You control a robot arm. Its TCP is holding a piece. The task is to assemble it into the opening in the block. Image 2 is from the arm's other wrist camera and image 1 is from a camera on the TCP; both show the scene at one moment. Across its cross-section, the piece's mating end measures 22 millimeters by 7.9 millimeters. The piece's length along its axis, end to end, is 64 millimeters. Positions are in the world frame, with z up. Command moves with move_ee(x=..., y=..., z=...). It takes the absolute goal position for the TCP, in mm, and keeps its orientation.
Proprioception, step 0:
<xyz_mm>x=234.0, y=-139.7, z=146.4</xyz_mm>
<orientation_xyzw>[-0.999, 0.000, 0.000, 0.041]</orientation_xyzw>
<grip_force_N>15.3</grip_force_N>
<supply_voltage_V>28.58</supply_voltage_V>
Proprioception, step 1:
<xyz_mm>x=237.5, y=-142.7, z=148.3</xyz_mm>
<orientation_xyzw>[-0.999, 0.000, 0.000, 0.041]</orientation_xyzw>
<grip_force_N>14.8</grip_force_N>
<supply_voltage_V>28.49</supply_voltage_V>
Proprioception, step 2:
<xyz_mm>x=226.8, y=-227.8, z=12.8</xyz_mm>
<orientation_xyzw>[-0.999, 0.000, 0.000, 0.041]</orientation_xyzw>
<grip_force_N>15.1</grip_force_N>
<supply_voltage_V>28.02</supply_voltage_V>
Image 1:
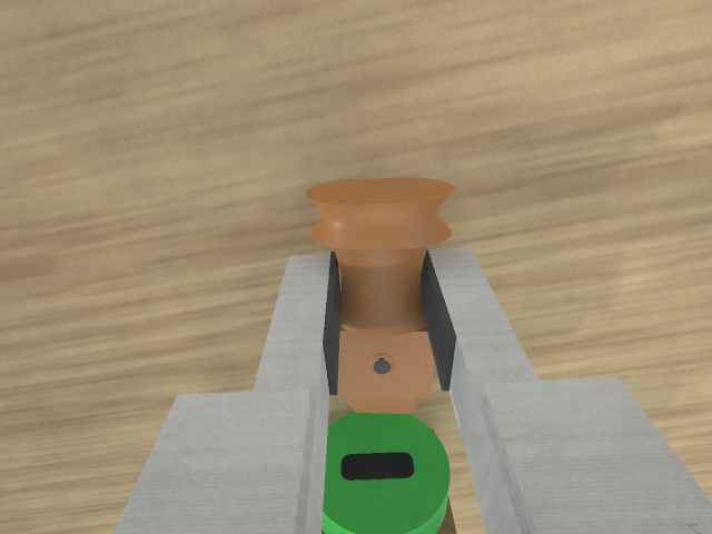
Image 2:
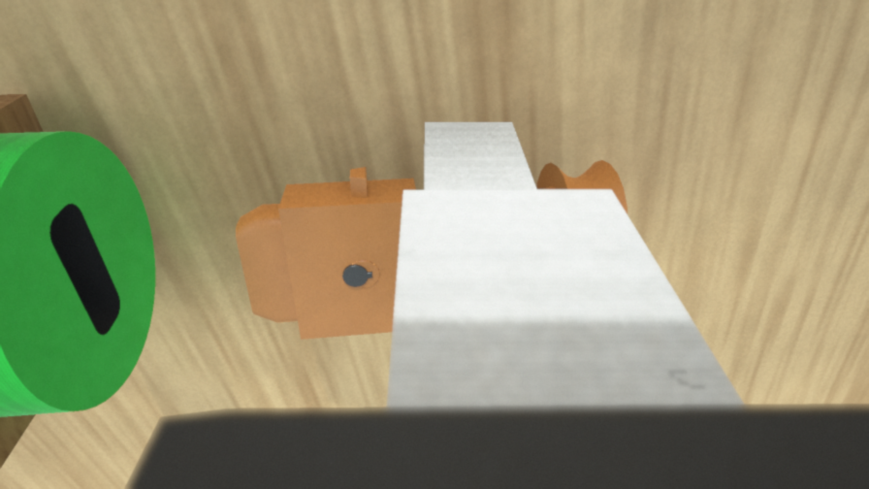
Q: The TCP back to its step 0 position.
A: move_ee(x=234.0, y=-139.7, z=146.4)

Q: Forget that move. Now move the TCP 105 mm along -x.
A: move_ee(x=121.8, y=-227.8, z=12.8)
